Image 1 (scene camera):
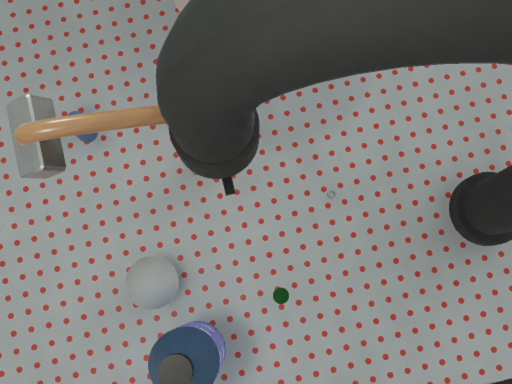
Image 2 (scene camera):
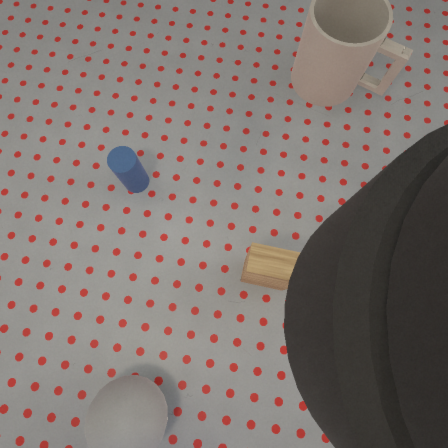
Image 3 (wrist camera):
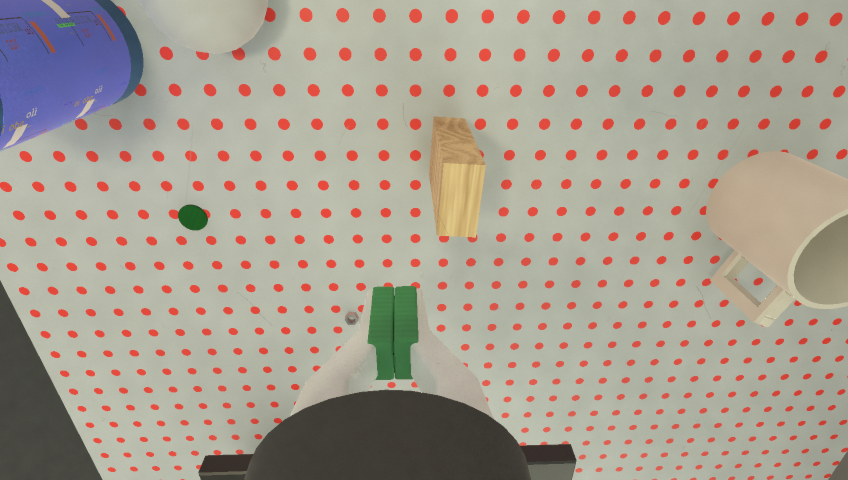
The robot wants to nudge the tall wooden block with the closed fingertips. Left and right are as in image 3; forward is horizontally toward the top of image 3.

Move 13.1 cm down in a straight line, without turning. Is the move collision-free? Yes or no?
No
